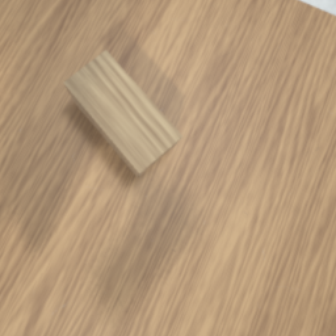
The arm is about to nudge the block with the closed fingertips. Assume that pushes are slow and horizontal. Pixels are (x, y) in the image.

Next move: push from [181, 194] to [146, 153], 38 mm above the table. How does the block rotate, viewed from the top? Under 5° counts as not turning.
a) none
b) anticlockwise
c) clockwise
a
